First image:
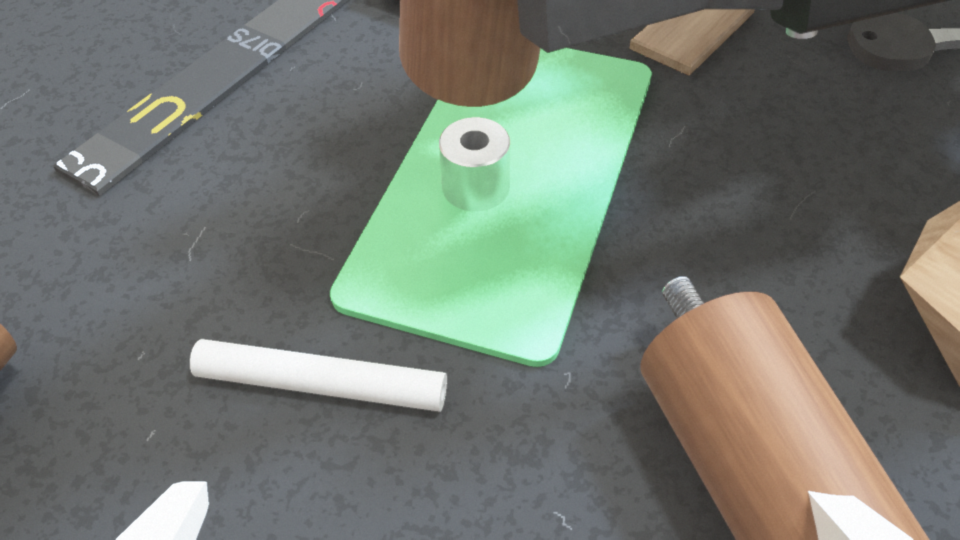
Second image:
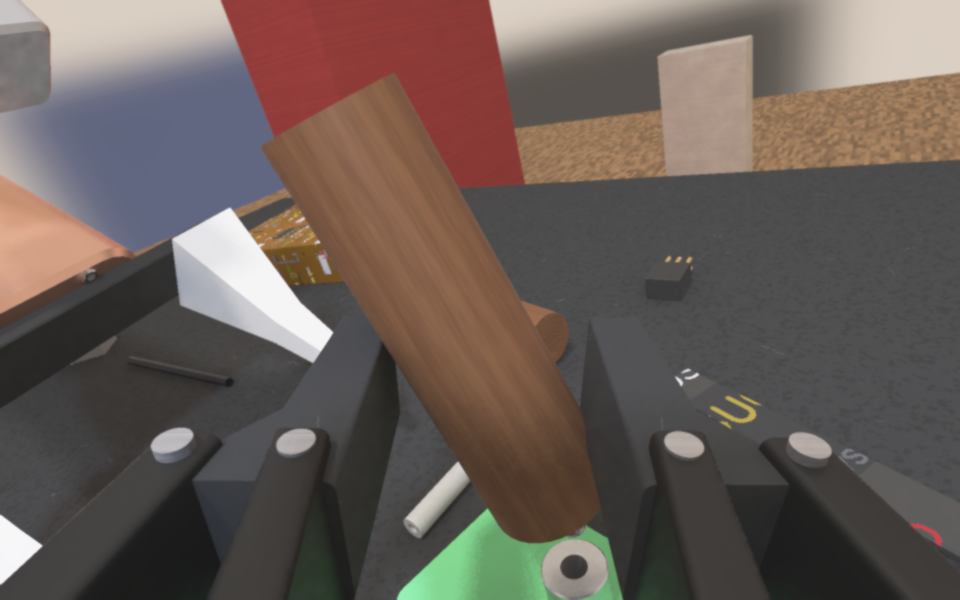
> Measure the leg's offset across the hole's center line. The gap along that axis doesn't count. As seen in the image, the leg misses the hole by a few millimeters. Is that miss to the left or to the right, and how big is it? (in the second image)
To the right, 2 mm

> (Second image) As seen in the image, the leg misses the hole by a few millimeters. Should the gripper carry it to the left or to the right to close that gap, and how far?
To the left, 2 mm

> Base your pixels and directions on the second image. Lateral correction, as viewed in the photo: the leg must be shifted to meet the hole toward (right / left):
Left

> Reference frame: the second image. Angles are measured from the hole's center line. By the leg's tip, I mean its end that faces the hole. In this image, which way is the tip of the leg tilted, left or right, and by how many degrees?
Right, 14 degrees

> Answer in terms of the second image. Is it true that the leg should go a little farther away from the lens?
No
